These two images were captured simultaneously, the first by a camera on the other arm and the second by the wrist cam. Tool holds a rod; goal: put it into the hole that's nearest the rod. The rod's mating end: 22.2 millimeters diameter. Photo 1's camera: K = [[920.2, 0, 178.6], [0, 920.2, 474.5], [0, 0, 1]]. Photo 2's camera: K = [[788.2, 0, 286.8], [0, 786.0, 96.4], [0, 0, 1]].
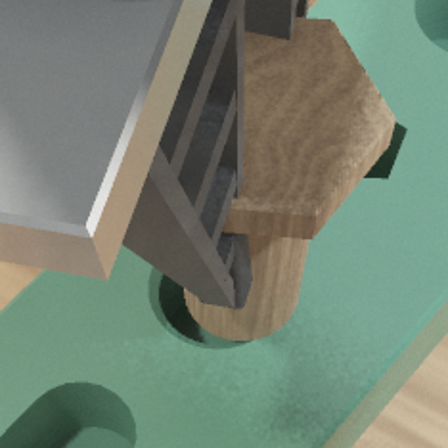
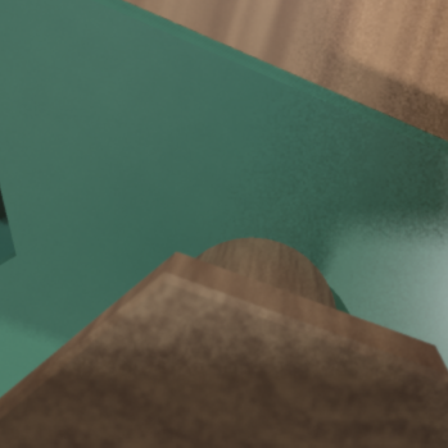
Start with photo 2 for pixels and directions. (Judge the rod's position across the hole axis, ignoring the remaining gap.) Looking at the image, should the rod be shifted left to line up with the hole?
No
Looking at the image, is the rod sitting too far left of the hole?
Yes
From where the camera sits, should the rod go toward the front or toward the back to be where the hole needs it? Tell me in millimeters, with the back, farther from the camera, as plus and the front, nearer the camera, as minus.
+4.7 mm
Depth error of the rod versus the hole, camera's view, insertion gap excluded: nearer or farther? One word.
nearer
